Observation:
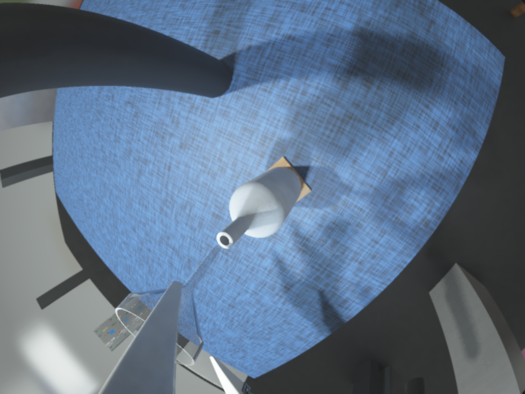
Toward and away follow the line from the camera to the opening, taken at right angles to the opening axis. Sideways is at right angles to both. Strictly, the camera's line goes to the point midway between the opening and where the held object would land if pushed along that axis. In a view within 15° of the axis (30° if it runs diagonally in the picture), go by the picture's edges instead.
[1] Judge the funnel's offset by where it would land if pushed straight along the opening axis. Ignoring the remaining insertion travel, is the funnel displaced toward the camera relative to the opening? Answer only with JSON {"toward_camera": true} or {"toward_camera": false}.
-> {"toward_camera": false}
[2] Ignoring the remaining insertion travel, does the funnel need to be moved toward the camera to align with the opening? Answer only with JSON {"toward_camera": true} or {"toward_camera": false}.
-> {"toward_camera": true}
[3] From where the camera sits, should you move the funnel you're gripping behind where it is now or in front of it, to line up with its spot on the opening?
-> In front
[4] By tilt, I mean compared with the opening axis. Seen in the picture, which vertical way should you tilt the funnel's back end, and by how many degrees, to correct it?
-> Up, 8°
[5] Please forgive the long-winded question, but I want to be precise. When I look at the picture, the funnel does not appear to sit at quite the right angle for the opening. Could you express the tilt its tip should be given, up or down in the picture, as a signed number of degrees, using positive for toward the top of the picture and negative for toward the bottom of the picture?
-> -8°
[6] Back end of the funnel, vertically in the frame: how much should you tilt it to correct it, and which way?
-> 8°, up
